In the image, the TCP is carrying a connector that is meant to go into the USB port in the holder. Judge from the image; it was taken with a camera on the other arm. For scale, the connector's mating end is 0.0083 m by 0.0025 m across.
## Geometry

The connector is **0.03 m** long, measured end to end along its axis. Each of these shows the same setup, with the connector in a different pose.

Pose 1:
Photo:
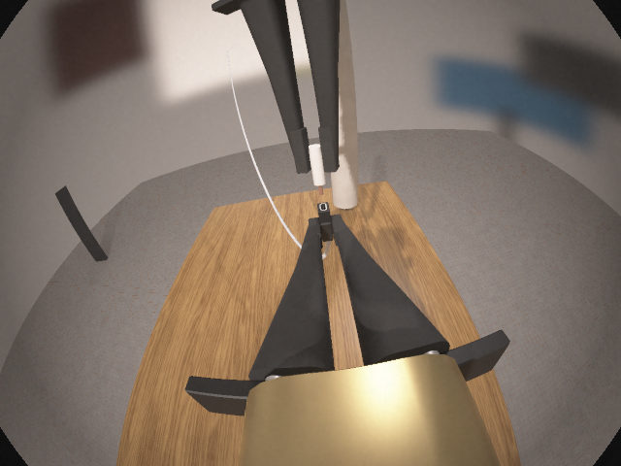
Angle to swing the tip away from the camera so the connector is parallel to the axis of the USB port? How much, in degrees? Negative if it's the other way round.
0

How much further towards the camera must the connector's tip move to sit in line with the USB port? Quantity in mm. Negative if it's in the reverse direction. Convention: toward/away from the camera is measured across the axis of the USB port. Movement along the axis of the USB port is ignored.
0.0

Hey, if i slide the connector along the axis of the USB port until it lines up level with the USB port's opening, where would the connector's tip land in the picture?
(323, 206)

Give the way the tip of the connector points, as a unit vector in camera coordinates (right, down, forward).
[0.15, 0.83, 0.53]

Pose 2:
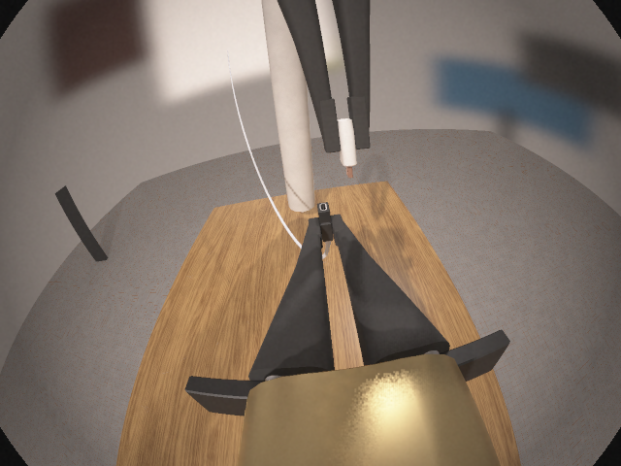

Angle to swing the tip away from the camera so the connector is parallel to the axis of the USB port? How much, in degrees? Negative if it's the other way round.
0

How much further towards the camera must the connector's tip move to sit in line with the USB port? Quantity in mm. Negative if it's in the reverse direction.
-15.8

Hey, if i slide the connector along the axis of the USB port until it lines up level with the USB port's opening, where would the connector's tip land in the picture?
(352, 215)

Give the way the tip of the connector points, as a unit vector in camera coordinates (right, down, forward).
[0.15, 0.83, 0.54]

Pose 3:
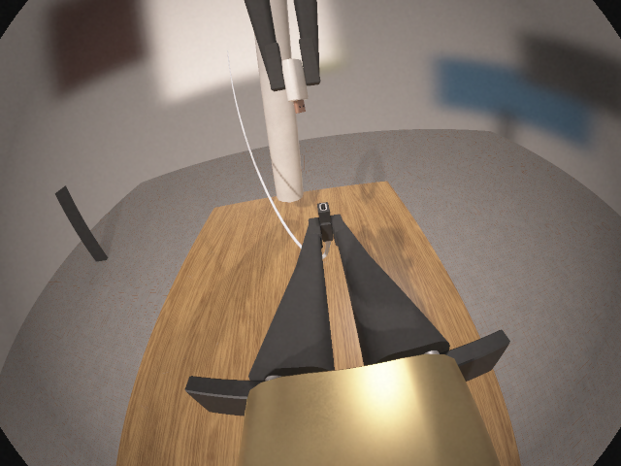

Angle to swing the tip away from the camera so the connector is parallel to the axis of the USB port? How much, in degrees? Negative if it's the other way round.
1

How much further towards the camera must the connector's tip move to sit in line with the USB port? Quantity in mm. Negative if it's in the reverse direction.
-4.0

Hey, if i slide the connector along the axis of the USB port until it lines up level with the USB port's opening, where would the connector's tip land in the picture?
(316, 210)

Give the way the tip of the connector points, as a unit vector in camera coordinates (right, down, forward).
[0.15, 0.83, 0.53]

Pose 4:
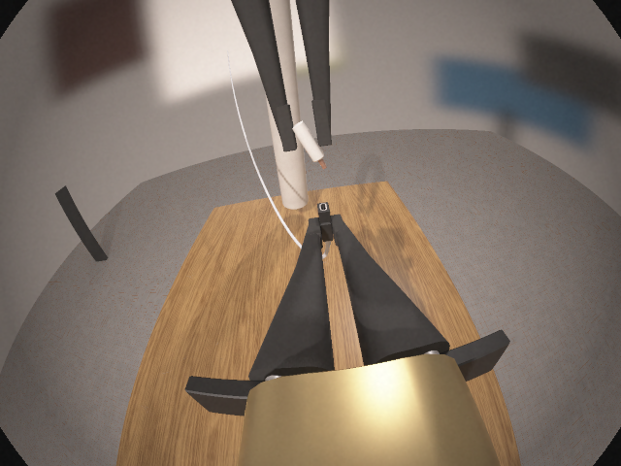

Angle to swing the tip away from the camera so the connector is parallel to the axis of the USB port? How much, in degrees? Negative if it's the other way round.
-3

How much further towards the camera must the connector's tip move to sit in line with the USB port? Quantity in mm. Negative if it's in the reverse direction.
0.2

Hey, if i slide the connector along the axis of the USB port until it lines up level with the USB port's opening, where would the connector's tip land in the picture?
(329, 205)

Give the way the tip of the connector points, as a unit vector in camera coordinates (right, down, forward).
[0.52, 0.69, 0.51]

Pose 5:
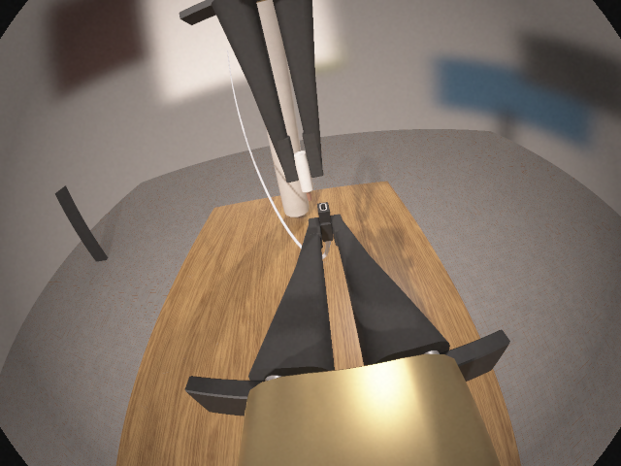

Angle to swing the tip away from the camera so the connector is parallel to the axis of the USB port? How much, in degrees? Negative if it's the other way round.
0

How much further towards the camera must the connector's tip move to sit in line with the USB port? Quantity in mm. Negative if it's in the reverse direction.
0.5

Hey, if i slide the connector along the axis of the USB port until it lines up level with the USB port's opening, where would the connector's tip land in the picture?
(311, 208)

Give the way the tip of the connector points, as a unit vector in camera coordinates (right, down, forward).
[0.20, 0.82, 0.54]

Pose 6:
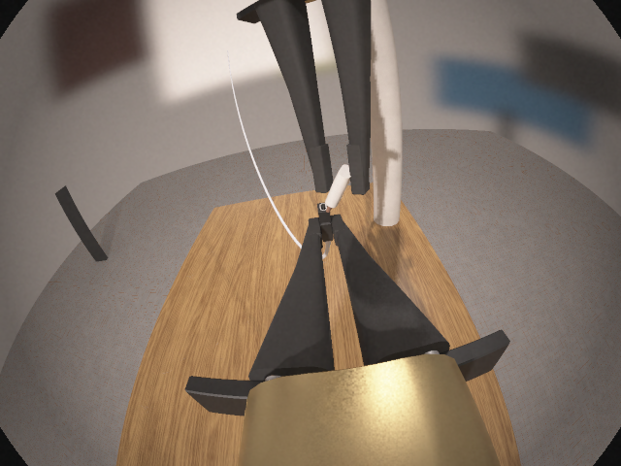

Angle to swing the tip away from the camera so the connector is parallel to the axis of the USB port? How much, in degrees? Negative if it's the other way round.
-22

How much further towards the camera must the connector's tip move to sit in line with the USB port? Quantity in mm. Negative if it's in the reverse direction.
-8.3

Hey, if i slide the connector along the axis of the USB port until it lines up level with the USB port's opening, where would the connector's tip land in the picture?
(329, 212)

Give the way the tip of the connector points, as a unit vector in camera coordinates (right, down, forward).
[-0.23, 0.57, 0.79]

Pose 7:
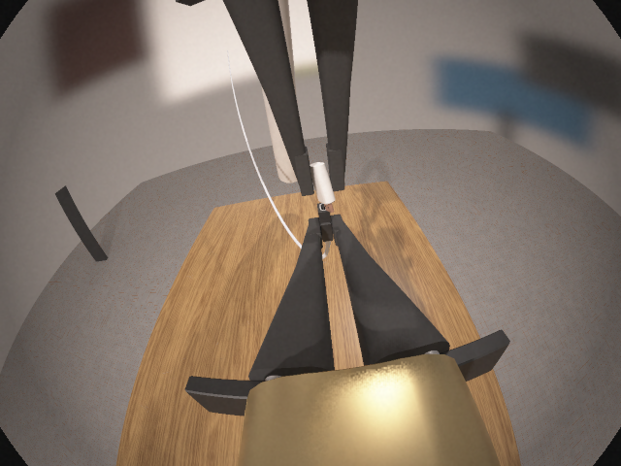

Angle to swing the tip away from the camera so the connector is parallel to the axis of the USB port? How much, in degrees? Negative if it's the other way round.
4

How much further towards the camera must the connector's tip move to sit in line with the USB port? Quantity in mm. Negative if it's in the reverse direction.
-8.3

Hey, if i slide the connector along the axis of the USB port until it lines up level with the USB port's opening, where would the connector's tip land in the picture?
(330, 212)

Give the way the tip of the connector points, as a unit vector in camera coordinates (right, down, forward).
[0.29, 0.84, 0.46]

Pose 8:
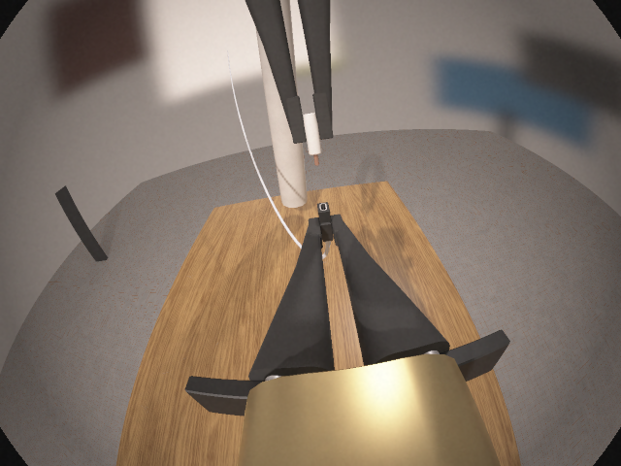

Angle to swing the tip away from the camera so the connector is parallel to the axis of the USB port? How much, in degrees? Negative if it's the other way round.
0

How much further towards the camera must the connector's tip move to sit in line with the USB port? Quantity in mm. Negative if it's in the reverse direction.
0.0

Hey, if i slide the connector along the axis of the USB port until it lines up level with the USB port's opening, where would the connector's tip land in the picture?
(323, 206)

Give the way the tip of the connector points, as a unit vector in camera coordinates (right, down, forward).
[0.15, 0.83, 0.54]
